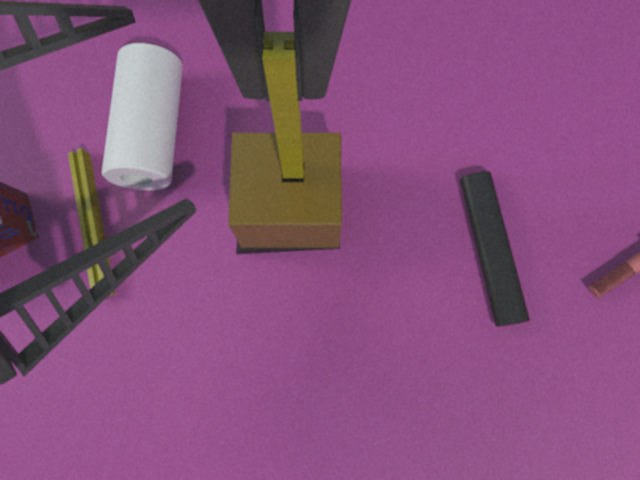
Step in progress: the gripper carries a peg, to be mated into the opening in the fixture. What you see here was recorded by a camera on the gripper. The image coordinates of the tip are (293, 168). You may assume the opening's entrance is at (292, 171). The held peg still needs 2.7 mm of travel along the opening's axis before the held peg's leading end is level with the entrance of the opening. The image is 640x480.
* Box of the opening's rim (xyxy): [281, 161, 304, 182]
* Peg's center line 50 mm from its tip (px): (286, 104)
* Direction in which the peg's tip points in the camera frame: [0.00, 0.25, 0.97]
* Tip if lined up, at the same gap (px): (292, 169)
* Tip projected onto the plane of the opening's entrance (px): (293, 171)

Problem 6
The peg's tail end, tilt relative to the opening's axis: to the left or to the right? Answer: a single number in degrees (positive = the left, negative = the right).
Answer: 0

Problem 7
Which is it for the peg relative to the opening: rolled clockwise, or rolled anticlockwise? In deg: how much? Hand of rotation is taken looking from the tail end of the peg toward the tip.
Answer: 0°

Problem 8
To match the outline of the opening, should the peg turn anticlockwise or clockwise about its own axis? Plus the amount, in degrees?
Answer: 0°

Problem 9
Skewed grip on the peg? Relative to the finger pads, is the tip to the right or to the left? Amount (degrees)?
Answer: 0°
